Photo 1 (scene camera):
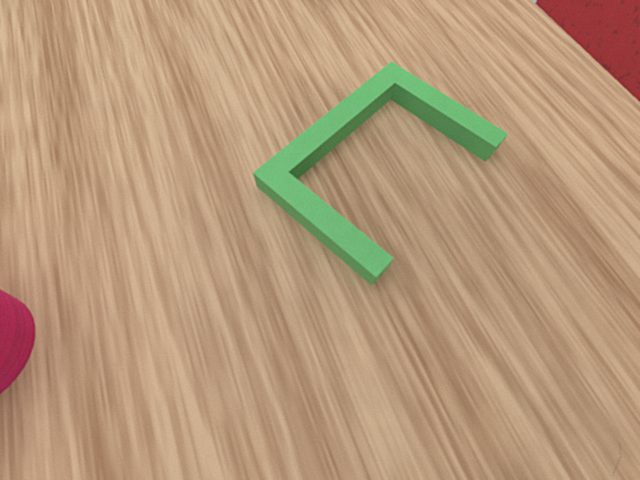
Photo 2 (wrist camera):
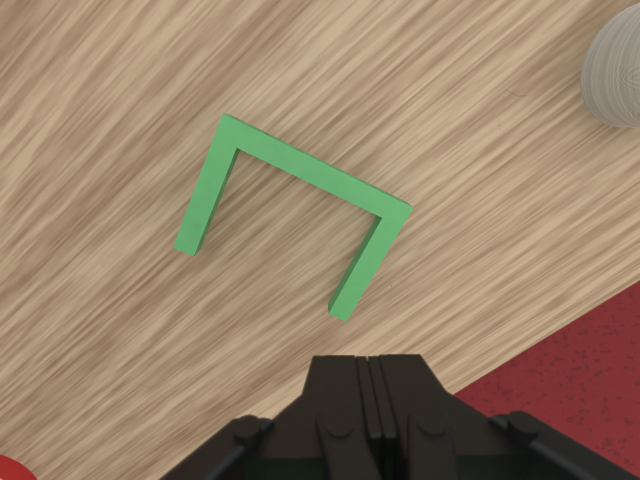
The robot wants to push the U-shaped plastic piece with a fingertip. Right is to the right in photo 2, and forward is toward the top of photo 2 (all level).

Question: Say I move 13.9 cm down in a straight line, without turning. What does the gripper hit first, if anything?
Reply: Nothing
